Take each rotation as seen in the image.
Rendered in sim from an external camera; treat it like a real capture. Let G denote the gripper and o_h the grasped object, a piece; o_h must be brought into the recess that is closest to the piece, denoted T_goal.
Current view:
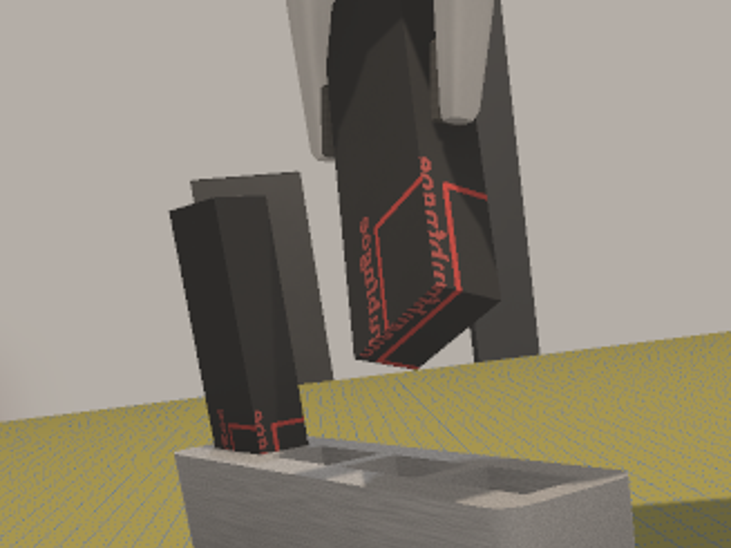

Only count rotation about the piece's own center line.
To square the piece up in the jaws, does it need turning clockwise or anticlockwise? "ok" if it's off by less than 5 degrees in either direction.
ok
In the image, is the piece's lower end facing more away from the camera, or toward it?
toward
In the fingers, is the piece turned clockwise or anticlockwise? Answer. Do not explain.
anticlockwise
